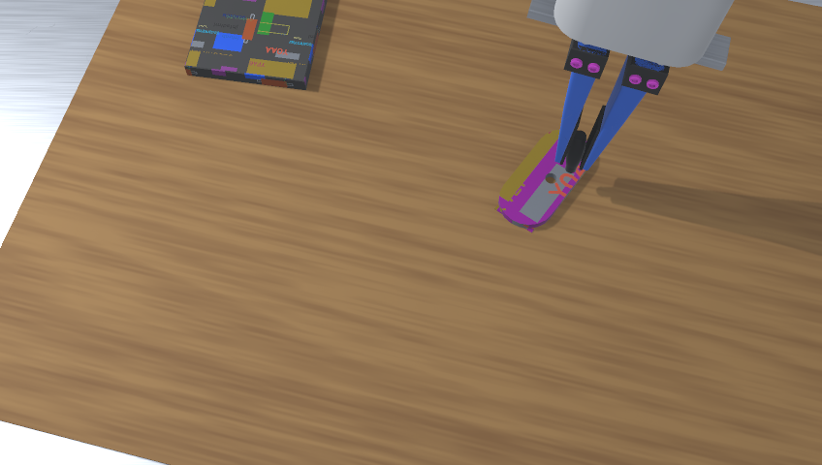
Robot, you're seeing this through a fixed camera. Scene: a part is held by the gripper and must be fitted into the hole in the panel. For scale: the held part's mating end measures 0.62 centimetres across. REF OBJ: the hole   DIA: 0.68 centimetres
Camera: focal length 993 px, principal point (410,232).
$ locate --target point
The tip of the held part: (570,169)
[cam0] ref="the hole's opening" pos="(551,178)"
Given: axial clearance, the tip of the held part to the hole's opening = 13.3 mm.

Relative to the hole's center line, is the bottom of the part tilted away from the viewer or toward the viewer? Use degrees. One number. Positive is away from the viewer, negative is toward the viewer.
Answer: -8.0
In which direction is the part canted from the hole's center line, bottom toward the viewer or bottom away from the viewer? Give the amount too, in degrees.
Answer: toward, 8.0°
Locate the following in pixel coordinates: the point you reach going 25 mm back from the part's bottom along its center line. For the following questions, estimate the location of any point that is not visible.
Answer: (578,140)
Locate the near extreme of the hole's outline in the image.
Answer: (549,183)
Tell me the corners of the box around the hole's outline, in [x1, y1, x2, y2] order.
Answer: [545, 173, 557, 183]
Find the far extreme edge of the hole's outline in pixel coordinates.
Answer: (552,173)
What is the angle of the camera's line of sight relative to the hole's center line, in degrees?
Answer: 30.5°
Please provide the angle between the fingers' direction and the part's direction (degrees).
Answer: 9.1°
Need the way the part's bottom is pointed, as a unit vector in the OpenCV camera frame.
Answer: [-0.04, 0.56, 0.83]
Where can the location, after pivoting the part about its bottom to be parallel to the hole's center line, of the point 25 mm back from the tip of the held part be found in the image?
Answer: (577,145)
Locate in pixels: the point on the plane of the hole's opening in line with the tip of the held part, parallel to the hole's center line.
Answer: (567,180)
